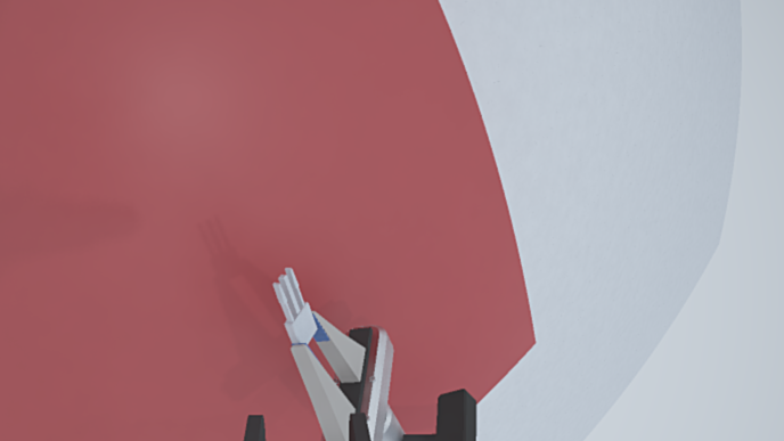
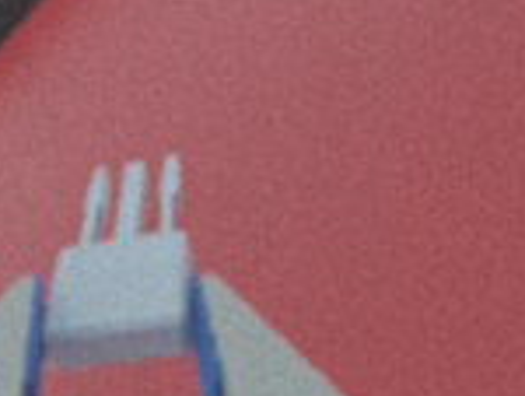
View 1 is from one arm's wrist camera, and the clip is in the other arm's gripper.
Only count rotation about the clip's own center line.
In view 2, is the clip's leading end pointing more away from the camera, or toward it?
away
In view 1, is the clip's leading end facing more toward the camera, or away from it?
toward
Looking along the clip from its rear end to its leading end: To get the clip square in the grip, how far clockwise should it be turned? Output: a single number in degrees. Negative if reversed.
14
